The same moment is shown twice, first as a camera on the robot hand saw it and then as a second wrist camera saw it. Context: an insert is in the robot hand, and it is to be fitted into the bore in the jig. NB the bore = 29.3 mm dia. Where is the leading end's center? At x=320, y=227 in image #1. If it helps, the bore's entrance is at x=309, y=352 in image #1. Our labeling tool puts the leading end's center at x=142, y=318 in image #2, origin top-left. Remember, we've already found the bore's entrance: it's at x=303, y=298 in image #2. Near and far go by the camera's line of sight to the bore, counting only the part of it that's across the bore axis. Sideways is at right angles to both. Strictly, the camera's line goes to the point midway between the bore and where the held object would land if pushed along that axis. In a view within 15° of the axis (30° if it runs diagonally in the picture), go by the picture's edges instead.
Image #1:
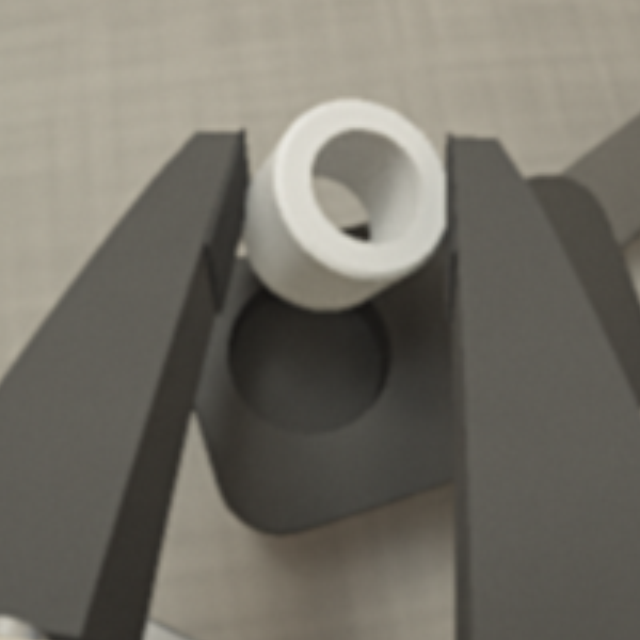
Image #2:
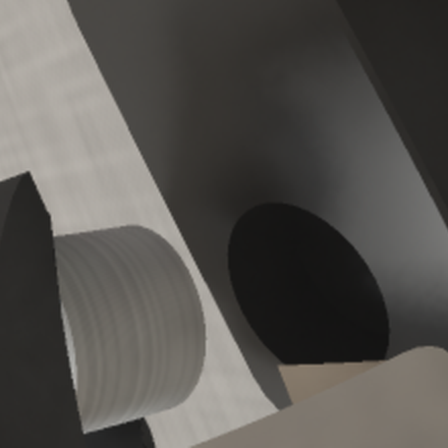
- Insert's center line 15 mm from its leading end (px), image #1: x=354, y=197
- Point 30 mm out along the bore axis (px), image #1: x=320, y=311
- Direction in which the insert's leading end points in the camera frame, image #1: [-0.37, 0.27, 0.89]
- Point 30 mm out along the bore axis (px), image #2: x=129, y=409
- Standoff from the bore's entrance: 0.014 m
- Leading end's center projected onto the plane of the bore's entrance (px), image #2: x=214, y=277
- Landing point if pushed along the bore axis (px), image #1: x=315, y=253

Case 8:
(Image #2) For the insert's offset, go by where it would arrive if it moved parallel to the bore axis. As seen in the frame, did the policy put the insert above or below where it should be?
Above

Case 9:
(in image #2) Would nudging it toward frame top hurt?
Yes

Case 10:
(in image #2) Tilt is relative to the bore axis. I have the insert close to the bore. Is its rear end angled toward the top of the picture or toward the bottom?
Top

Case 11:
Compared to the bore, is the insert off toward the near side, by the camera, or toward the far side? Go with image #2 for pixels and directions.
Toward the far side, 16 mm.

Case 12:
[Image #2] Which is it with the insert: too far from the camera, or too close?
Too far from the camera, 16 mm.
